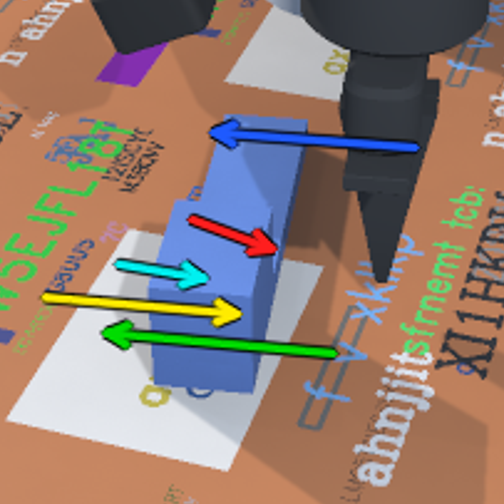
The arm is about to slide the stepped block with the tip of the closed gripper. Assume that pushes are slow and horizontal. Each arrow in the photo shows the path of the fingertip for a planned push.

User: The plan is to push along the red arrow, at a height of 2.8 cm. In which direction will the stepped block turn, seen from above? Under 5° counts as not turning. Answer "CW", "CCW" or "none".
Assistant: none
